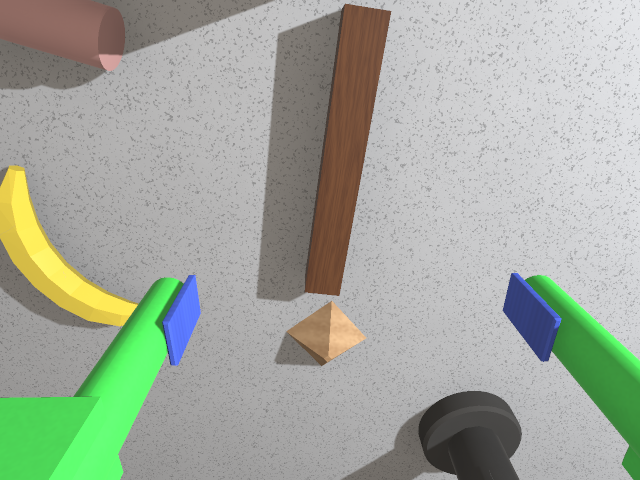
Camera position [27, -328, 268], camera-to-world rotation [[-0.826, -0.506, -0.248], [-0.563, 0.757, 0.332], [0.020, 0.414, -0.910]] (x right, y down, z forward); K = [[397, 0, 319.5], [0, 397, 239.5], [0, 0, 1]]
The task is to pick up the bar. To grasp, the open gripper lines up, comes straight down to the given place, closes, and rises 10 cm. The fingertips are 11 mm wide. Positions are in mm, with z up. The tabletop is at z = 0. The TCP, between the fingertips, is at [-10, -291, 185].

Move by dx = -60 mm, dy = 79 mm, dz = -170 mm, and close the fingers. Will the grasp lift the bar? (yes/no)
yes

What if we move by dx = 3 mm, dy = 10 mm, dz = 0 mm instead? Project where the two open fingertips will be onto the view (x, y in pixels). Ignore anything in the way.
[168, 318] and [467, 315]

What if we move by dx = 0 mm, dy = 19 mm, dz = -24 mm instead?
[190, 295] and [428, 294]

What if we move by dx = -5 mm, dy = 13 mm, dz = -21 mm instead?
[212, 293] and [457, 291]

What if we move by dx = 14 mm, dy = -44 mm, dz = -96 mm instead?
[276, 77] and [455, 78]

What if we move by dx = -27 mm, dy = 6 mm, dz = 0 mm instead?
[279, 357] and [560, 354]

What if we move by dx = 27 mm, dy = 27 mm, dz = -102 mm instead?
[177, 193] and [332, 192]

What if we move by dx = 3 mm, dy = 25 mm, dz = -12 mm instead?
[160, 329] and [420, 327]

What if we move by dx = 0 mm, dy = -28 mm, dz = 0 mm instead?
[258, 201] and [598, 200]
